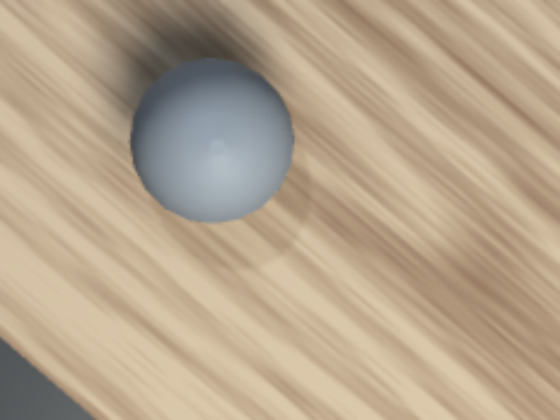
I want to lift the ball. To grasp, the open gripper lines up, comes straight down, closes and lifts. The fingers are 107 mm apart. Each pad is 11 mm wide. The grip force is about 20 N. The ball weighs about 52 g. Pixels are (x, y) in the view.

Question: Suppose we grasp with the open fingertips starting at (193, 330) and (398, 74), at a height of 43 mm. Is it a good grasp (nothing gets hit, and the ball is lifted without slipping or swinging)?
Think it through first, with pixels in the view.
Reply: Way in: clear.
Between the pads: nothing. They close 4 mm to the side of it.
Answer: No
